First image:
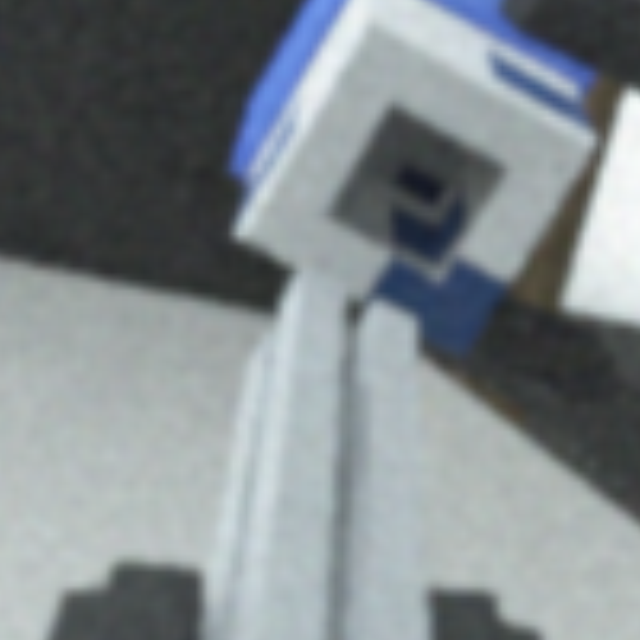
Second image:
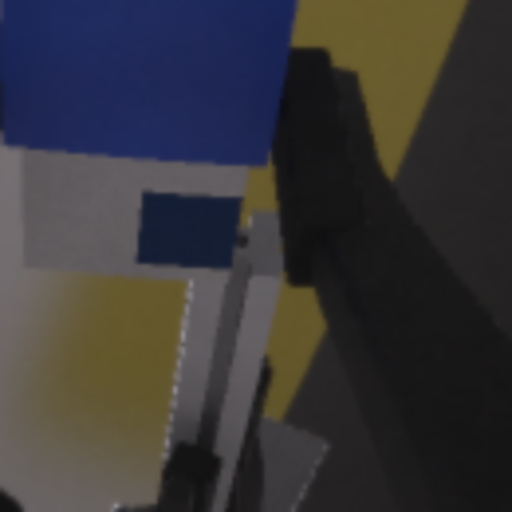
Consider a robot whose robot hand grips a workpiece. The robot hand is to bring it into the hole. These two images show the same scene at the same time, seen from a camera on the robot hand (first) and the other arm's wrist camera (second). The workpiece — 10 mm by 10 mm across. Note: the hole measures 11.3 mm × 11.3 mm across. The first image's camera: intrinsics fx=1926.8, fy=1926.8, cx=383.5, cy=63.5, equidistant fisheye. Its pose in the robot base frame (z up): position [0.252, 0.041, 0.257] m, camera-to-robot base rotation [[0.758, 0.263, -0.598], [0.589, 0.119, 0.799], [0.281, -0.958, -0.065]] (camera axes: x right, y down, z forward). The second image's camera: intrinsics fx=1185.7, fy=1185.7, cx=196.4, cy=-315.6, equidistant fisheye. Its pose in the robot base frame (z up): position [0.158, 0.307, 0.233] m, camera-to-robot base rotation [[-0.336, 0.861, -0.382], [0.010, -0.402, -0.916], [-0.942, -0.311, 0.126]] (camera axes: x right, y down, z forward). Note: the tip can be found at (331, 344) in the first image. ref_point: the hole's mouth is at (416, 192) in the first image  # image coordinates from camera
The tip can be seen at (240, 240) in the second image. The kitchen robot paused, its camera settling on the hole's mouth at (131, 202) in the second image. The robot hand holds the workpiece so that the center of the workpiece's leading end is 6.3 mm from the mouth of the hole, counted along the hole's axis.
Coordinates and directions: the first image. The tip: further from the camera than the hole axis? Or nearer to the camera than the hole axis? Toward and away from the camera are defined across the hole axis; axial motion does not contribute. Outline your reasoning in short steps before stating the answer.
The first image: tip at (331, 344), hole at (416, 192)
The second image: tip at (240, 240), hole at (131, 202)
Let g be the gap along the axis, d the offset away from the first image's camera, and s the offset to the right in the first image
s ≈ -6.6 mm
In the first image it looks 11.9 mm out along the axis: 0.28 g + 0.96 d + 0.07 s = 11.9
In the second image it looks 3.6 mm out along the axis: 0.64 g + 0.37 d + 0.68 s = 3.6
Solving: g = 6.2 mm, d = 11.1 mm
Answer: Further
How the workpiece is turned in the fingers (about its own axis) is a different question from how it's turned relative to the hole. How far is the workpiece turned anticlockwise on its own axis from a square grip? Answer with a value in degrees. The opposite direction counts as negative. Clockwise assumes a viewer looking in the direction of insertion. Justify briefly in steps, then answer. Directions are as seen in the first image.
Across its tip, its midline runs from (275, 317) to (386, 371)
Square in the fingers, that would run from (269, 339) to (393, 349)
So it's rolled about 22° clockwise
Answer: -22
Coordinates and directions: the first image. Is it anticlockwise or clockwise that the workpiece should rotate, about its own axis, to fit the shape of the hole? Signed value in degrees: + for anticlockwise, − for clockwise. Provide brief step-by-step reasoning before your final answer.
Across its tip, its midline runs from (275, 317) to (386, 371)
Matched to the hole, that would run from (276, 315) to (385, 373)
So it's rolled about 3° anticlockwise
Answer: -3
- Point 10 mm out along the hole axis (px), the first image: (418, 228)
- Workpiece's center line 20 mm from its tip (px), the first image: (323, 445)
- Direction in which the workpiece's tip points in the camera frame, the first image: [0.00, -0.22, 0.98]
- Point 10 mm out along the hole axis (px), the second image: (127, 254)
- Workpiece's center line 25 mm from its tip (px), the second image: (219, 351)
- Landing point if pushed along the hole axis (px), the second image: (246, 207)
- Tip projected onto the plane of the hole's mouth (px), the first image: (333, 317)
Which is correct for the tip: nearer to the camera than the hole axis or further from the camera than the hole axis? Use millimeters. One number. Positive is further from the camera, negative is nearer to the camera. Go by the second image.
1.4
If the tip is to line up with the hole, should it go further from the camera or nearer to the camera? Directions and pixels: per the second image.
Nearer
